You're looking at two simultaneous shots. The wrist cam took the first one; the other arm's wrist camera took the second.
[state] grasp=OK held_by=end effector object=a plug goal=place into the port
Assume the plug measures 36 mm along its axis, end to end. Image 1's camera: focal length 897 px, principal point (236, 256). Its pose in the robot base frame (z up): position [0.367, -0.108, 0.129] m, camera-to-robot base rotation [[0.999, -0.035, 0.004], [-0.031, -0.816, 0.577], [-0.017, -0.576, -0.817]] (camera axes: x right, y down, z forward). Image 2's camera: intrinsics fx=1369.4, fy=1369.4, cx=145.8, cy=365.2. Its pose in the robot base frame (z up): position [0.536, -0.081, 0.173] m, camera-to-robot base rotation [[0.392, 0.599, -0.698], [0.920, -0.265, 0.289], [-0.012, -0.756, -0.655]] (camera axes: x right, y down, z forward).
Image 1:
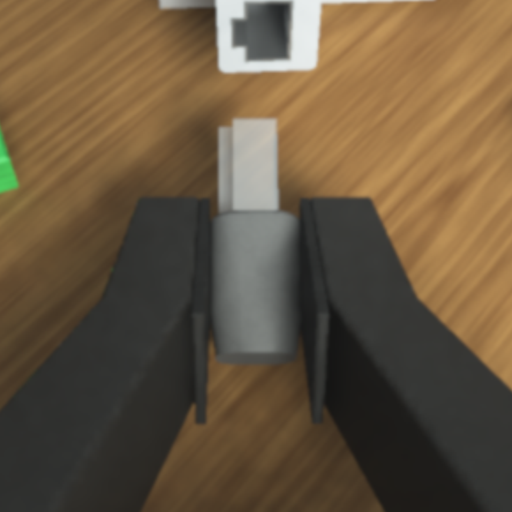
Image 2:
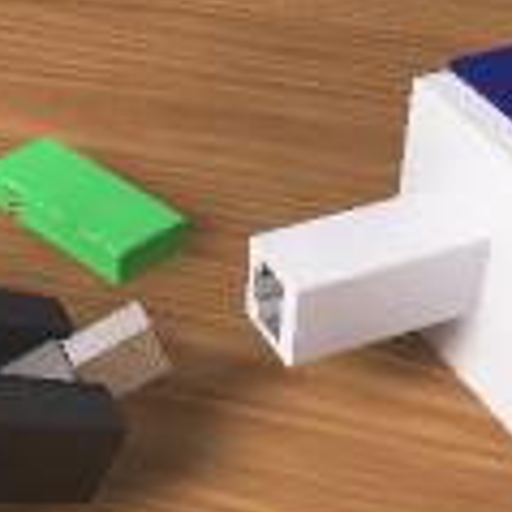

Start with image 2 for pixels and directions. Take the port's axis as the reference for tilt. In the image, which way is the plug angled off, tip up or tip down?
Tip up

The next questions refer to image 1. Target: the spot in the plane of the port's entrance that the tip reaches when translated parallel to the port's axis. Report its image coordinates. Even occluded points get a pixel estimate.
(248, 45)

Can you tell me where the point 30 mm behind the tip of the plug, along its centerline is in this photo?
(255, 319)

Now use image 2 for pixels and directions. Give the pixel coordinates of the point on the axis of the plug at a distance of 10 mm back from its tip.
(104, 362)

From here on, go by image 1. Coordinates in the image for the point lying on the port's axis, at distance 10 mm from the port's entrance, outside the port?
(271, 73)

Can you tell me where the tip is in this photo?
(253, 132)

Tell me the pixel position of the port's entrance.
(268, 31)

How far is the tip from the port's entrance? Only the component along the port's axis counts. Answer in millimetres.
20 mm

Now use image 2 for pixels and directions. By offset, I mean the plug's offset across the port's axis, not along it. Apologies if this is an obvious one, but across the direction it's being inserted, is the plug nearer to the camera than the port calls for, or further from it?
further

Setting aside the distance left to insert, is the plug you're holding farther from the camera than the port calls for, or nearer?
Farther

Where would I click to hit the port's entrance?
(270, 301)

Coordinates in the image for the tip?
(155, 333)

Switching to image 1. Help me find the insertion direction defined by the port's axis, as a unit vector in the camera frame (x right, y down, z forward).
[-0.03, -0.82, 0.58]

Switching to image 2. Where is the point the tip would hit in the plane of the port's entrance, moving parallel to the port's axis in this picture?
(261, 304)

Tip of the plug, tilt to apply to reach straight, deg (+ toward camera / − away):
-15°

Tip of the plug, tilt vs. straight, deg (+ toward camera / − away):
15°

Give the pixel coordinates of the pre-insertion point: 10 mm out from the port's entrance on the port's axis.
(218, 316)

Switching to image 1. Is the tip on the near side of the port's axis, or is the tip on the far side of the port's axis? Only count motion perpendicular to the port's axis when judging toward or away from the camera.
Far side

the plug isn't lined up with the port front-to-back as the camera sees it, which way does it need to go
forward, toward the camera
